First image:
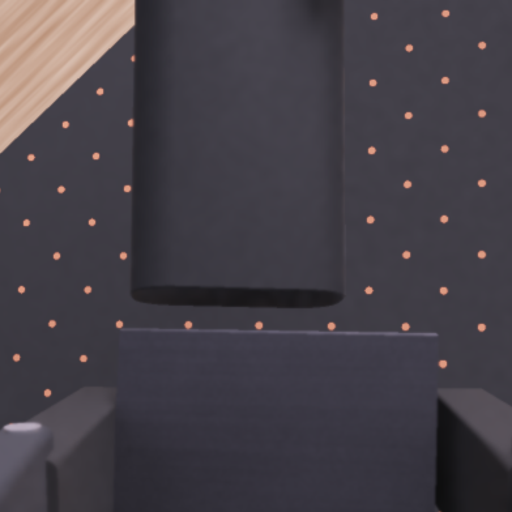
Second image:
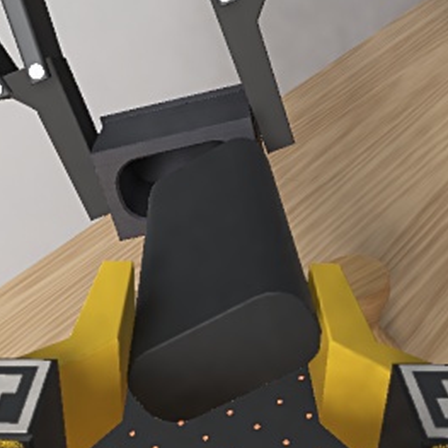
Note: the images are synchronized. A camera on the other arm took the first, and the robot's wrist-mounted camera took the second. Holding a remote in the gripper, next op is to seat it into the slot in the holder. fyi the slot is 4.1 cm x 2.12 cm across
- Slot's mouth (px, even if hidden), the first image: (287, 342)
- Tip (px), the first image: (237, 298)
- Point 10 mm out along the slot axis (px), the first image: (289, 287)
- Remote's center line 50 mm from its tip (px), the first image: (239, 31)
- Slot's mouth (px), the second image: (182, 182)
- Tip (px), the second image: (209, 183)
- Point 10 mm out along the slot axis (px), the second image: (181, 195)
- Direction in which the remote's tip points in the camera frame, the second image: [-0.04, -0.42, 0.90]
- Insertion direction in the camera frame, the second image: [0.00, -0.43, 0.90]
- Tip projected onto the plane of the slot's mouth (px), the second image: (209, 173)
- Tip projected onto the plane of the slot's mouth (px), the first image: (235, 341)
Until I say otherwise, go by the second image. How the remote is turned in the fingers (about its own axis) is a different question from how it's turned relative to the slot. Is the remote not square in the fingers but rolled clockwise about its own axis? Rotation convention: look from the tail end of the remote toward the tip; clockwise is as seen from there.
No
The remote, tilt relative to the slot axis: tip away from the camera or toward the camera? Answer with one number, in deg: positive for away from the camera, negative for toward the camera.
0.7
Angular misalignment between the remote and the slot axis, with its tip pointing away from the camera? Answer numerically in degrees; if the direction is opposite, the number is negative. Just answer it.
0.7
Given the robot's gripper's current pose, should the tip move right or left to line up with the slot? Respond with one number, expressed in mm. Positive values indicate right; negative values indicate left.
-9
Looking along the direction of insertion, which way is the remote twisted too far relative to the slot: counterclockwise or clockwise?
counterclockwise
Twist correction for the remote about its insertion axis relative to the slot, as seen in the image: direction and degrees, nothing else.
clockwise 16.5°
